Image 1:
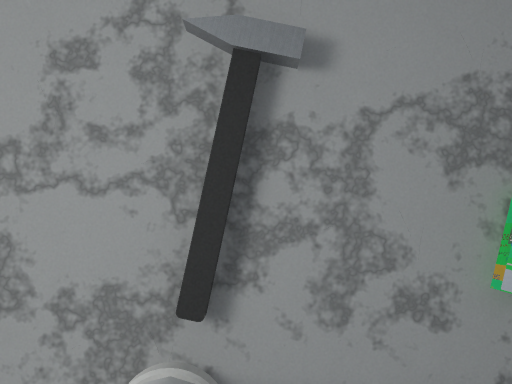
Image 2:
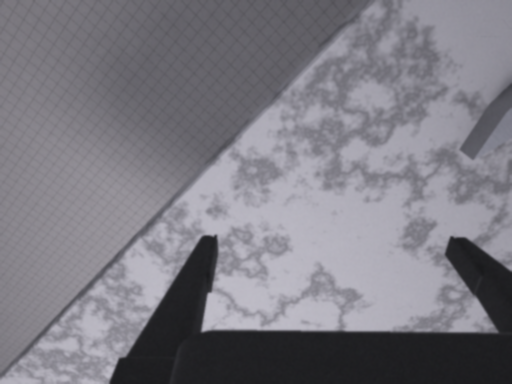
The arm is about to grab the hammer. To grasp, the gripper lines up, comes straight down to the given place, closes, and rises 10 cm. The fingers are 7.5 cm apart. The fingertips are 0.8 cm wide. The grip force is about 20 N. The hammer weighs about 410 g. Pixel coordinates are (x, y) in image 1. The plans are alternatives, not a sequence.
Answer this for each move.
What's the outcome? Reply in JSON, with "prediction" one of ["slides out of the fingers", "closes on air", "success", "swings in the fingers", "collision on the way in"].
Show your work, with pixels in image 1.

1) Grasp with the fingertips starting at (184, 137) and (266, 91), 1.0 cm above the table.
Way in: clear.
The fingers overlap it by 0.9 cm from their tips.
Width at the pads: 3.9 cm
Once gripped, the pads press on it about 25° from head-on.
Weight: about 410 g
Center of mass: (250, 57), 4.3 cm horizontally from the middle of where it's gripped
That's more twist than the pads can resist.
Answer: {"prediction": "swings in the fingers"}

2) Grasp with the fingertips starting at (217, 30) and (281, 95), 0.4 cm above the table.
Way in: a finger hits the hammer at (218, 16).
Answer: {"prediction": "collision on the way in"}
